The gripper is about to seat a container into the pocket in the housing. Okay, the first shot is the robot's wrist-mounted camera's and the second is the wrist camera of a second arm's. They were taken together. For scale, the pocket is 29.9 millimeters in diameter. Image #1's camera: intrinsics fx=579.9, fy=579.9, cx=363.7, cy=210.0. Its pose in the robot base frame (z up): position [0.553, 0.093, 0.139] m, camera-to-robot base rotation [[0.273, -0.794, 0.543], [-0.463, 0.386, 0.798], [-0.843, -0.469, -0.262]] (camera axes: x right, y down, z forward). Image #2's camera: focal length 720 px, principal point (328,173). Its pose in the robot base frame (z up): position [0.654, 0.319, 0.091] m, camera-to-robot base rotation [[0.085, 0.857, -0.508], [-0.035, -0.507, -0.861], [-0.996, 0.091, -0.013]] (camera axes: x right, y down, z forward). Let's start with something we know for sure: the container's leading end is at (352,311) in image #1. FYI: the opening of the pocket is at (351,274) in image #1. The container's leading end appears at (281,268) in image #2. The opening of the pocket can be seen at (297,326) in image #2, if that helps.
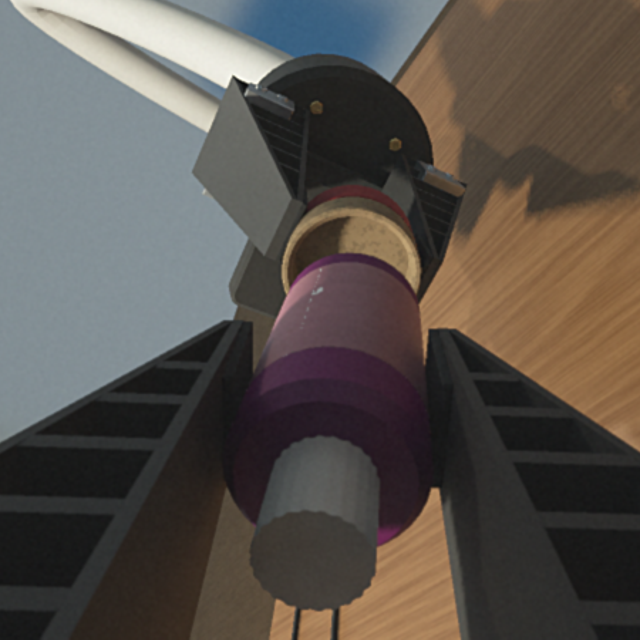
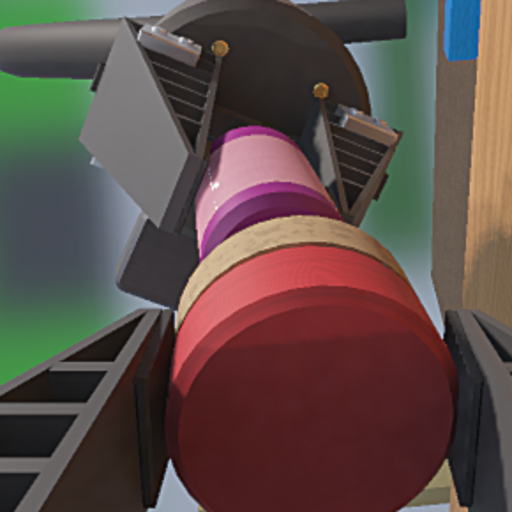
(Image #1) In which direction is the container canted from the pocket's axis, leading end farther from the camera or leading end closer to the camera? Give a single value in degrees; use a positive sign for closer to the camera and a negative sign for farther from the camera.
0

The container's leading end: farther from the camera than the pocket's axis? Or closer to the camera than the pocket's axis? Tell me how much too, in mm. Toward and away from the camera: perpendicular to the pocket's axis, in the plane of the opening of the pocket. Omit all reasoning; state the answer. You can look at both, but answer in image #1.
Closer, 1.8 mm

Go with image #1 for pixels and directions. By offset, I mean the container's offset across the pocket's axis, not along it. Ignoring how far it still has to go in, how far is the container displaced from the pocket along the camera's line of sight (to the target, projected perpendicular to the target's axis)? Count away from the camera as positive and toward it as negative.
-1.8 mm

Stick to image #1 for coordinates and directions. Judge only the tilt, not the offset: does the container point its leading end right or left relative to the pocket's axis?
Right
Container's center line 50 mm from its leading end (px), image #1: (324,486)
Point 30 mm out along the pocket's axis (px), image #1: (351,332)
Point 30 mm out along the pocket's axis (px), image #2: (281,247)
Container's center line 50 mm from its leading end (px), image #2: (251,179)
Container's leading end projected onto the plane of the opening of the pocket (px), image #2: (294,337)
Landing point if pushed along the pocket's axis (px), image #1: (353,268)
